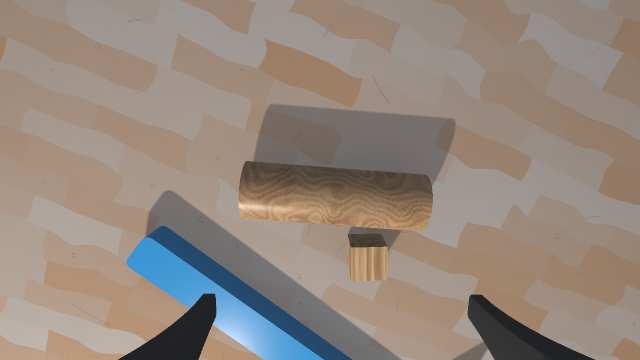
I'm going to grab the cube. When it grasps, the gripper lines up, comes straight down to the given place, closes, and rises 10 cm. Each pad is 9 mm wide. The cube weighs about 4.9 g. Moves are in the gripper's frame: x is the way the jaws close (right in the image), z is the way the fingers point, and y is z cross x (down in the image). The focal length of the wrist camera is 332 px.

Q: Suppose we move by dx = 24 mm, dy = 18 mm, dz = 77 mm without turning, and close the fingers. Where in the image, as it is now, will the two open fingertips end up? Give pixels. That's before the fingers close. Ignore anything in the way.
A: (298, 255) and (445, 256)

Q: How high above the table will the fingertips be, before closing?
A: 11 mm

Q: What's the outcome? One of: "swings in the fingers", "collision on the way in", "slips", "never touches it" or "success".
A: success

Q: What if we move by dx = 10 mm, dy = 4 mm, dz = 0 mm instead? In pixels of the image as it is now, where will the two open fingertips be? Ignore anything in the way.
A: (245, 315) and (495, 315)

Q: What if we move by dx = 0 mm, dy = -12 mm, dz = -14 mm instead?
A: (199, 294) and (494, 295)

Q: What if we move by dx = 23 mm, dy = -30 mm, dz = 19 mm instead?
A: (288, 202) and (514, 204)
